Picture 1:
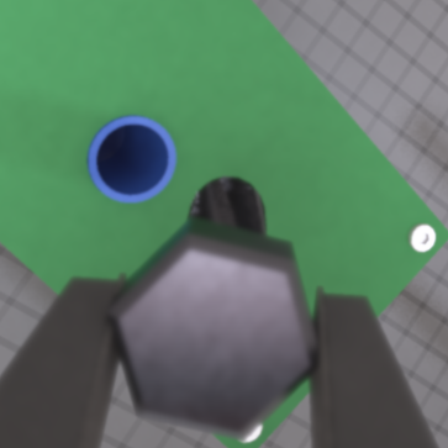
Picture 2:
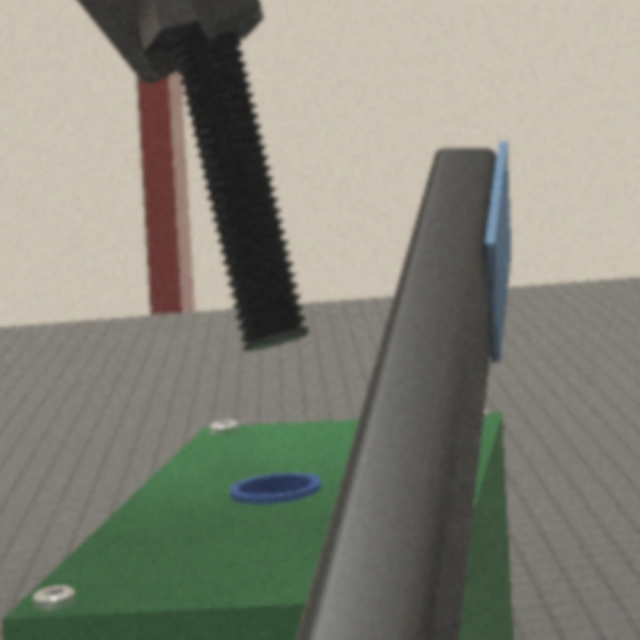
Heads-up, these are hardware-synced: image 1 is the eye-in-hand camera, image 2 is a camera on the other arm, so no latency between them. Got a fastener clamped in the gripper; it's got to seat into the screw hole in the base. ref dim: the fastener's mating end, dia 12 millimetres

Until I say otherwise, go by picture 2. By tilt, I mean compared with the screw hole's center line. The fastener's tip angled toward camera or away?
toward

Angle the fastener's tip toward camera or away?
away

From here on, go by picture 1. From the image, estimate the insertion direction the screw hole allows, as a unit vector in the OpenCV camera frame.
[-0.42, -0.11, 0.90]

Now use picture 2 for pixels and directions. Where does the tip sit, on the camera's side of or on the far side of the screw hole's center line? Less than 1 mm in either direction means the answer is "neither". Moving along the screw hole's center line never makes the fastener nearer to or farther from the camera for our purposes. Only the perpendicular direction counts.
camera's side

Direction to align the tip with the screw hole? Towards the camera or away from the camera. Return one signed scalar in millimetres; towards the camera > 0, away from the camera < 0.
-10.5

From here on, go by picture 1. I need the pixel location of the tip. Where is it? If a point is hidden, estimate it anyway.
[227, 211]

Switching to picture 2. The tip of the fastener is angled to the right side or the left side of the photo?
It is angled to the right side.

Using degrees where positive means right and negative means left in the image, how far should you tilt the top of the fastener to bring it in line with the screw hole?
9.7°

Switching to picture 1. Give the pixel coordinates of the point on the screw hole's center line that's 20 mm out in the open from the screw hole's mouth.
[159, 178]

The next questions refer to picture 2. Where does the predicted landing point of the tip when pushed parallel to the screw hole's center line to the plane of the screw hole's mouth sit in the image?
[285, 499]

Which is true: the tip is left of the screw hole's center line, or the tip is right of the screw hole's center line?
right

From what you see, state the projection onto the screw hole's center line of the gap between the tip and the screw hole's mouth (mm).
26.9 mm

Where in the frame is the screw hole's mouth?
[275, 484]

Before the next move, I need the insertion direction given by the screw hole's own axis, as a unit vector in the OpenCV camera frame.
[0.05, 1.00, 0.04]

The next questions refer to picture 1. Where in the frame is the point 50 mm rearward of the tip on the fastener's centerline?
[219, 298]

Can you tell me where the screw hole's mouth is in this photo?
[133, 159]

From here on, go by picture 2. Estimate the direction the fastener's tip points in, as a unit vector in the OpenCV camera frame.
[0.27, 0.94, -0.19]

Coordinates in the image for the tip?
[276, 342]

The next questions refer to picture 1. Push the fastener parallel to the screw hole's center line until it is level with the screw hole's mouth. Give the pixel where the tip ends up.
[184, 182]

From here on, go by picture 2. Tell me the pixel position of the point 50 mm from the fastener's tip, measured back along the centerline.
[211, 65]

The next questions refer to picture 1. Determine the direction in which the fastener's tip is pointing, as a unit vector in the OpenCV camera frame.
[-0.11, -0.10, 0.99]

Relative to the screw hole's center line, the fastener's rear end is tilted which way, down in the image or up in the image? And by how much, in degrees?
up, 1.3°

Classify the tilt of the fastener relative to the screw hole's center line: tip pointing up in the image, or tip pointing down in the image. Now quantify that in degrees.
down, 1.3°
